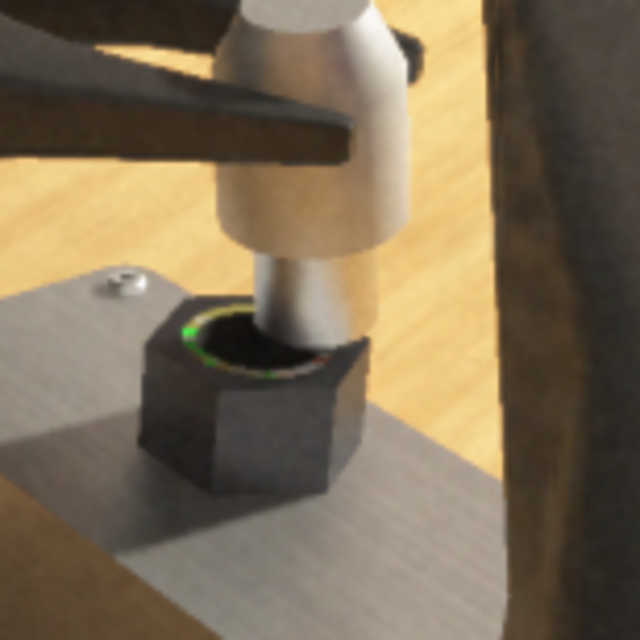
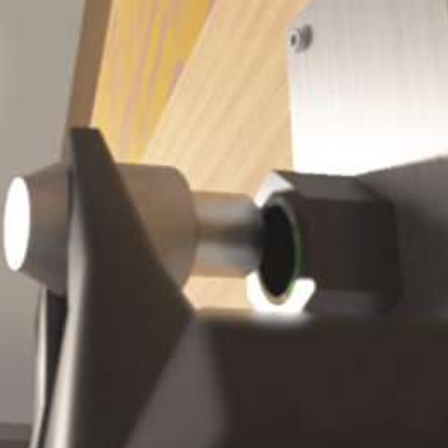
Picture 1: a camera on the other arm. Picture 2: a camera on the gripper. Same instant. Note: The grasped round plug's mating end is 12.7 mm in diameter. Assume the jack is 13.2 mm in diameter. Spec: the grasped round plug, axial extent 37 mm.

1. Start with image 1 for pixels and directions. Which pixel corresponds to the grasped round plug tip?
(317, 331)

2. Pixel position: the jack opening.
(259, 340)

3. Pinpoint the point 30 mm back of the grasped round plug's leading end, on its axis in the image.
(307, 68)

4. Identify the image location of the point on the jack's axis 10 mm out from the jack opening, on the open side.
(266, 253)

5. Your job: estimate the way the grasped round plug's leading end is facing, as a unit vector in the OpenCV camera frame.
[0.07, 0.89, 0.45]

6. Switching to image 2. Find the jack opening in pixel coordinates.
(275, 250)

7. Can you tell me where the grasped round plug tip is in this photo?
(253, 236)

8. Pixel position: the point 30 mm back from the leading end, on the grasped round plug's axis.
(62, 225)

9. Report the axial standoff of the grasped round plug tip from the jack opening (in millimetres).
0.8 mm

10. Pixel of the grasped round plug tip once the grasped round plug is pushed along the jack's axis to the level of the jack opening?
(258, 236)

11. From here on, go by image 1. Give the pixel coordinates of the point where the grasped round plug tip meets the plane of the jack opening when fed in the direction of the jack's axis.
(317, 337)

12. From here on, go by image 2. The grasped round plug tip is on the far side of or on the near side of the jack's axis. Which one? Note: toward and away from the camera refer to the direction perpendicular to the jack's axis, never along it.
Far side

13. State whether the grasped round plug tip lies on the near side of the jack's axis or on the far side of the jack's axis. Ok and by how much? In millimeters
Far side, 5.9 mm

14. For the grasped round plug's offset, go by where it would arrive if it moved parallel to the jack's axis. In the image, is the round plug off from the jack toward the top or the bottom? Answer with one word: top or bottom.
top

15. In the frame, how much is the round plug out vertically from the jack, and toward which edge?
1.9 mm, toward the top edge

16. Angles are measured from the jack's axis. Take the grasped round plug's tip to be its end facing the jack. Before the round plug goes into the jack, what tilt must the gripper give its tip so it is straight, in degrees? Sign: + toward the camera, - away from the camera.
+8°

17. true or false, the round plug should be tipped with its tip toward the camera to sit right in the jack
true

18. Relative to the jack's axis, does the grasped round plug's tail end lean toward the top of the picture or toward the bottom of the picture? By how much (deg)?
0°

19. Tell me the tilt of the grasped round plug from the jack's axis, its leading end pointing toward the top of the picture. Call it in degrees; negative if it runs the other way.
0
